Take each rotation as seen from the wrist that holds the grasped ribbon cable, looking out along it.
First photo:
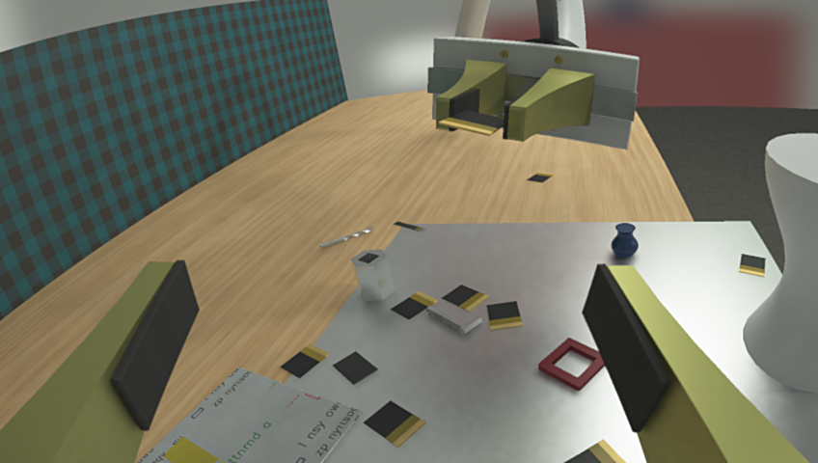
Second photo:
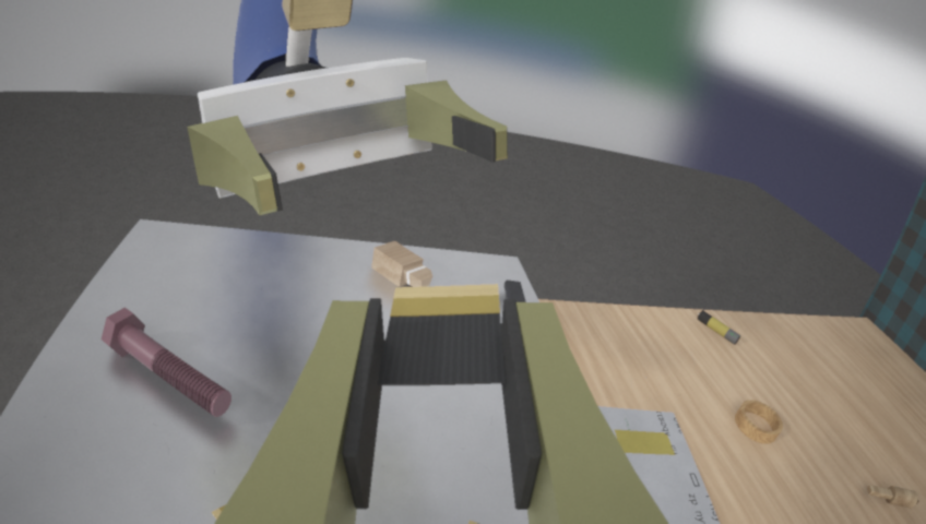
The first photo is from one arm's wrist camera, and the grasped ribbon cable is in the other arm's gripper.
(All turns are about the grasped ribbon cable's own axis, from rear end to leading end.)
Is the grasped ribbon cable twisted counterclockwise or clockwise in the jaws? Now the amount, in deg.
Counterclockwise, 4.6°
